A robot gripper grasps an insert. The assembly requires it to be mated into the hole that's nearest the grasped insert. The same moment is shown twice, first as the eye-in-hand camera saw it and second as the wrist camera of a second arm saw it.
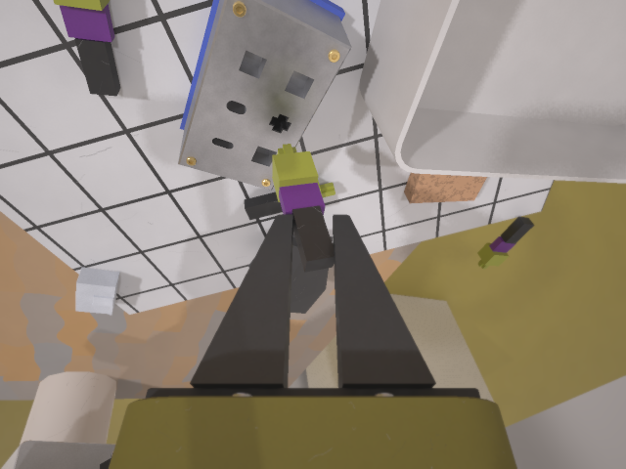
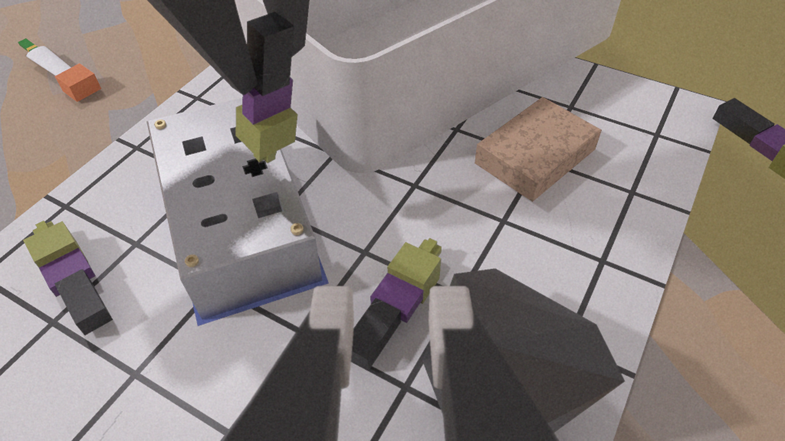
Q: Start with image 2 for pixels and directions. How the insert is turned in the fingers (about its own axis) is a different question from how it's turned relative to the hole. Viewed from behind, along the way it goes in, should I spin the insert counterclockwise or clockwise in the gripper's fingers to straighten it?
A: counterclockwise
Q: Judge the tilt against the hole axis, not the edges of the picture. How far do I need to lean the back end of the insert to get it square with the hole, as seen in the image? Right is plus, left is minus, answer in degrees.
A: -10°
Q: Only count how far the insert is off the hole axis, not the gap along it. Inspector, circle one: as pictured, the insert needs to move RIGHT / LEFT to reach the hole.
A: Left
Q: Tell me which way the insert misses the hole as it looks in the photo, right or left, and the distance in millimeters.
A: Right, 5 millimeters
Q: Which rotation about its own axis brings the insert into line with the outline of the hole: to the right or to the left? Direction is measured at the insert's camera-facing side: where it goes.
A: Left
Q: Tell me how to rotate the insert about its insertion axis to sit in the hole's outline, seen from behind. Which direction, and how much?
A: Clockwise, 22 degrees
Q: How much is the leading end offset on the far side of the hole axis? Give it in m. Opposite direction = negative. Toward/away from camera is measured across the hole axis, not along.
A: -0.005
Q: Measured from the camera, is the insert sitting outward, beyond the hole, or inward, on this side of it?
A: Inward
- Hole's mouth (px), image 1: (280, 123)
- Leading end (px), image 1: (286, 150)
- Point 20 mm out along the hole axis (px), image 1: (283, 150)
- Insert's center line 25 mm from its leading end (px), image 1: (298, 191)
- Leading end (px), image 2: (265, 155)
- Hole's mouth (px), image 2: (255, 167)
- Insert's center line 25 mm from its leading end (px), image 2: (267, 108)
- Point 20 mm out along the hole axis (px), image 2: (246, 132)
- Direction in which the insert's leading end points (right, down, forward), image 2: [-0.20, 0.59, 0.79]
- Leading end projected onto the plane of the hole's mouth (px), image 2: (269, 173)
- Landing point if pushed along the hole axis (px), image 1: (284, 135)
